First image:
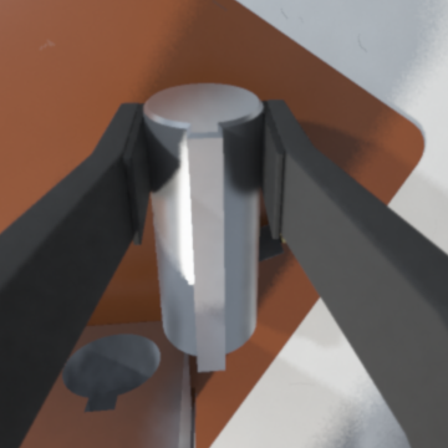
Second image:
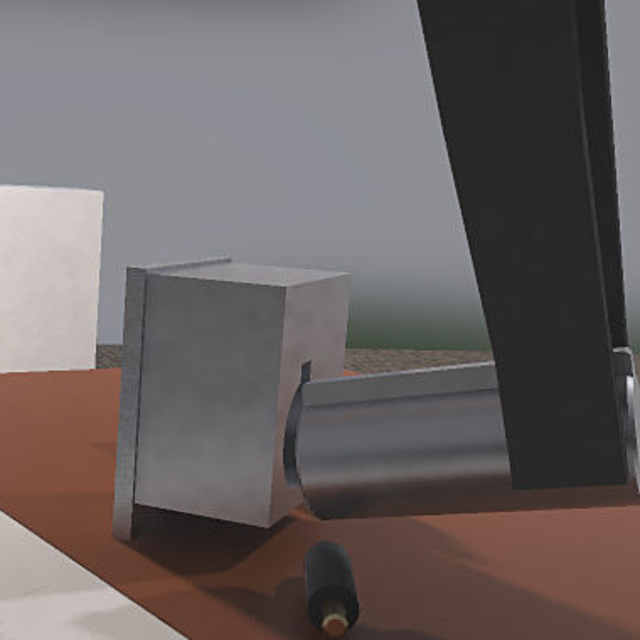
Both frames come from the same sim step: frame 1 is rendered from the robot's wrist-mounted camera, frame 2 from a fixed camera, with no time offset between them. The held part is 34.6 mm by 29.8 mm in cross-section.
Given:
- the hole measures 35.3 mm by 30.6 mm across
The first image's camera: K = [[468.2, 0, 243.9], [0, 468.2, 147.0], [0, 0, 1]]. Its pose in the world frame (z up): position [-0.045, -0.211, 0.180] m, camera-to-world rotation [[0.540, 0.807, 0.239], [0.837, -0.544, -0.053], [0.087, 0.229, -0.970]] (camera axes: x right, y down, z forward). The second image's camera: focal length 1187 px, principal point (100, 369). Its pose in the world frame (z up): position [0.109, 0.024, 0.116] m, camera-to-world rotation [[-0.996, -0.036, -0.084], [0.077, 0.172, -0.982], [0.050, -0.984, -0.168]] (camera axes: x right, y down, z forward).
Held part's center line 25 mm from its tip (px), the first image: (208, 258)
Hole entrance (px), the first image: (112, 363)
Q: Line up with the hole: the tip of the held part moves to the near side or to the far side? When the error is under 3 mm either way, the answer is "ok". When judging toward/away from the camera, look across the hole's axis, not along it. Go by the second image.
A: Far side
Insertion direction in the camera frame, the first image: [0.02, 0.97, 0.23]
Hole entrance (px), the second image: (301, 433)
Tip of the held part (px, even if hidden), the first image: (210, 319)
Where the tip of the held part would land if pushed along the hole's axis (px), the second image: (262, 451)
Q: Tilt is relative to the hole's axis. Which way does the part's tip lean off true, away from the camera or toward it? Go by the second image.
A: Away
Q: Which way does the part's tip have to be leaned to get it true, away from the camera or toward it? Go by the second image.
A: Toward
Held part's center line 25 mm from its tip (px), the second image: (415, 453)
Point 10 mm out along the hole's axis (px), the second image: (336, 438)
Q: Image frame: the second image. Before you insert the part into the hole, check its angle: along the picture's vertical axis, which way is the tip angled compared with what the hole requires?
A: Down
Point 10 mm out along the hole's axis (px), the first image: (109, 336)
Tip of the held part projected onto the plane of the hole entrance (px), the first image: (211, 357)
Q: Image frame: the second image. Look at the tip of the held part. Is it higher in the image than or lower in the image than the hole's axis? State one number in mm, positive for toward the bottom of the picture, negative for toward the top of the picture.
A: 6.5
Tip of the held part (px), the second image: (315, 460)
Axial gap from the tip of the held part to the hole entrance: 13.8 mm
